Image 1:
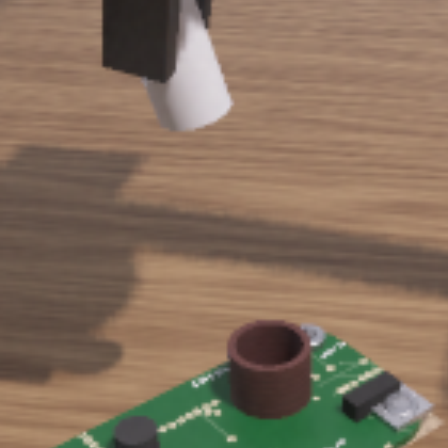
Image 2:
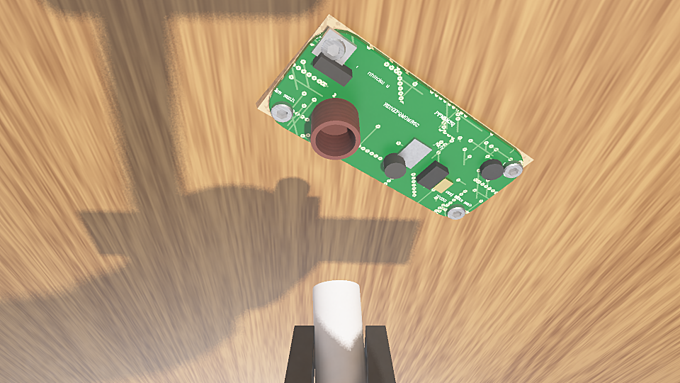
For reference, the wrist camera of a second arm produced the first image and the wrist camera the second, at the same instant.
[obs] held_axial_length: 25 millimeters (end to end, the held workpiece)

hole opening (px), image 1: (269, 344)
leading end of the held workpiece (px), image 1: (195, 112)
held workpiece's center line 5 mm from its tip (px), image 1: (184, 82)
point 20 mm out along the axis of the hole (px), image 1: (266, 248)
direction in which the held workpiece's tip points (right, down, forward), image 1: [0.17, 0.76, 0.62]
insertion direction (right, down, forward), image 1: [-0.10, 0.78, 0.62]
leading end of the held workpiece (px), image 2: (336, 288)
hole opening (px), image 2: (335, 140)
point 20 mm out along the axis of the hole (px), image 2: (336, 189)
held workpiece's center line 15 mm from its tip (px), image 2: (339, 353)
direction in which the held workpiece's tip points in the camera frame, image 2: [-0.05, -0.86, 0.50]
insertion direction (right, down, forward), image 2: [-0.02, -0.70, 0.71]
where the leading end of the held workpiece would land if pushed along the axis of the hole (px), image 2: (334, 167)
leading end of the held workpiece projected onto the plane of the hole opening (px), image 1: (211, 334)

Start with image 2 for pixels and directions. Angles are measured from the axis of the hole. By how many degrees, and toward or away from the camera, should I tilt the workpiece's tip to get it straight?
15.2 degrees, away from the camera.

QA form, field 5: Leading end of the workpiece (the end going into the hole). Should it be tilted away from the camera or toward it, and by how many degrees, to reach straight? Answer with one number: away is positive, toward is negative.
15.2°

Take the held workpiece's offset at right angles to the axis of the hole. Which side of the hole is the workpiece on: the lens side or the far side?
the far side

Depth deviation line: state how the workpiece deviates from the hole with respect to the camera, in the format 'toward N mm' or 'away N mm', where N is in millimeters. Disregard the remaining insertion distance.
away 10.3 mm

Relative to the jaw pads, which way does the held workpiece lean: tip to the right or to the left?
left

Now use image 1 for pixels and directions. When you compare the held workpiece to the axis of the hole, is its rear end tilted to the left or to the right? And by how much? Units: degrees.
left, 15.1°

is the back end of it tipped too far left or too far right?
left
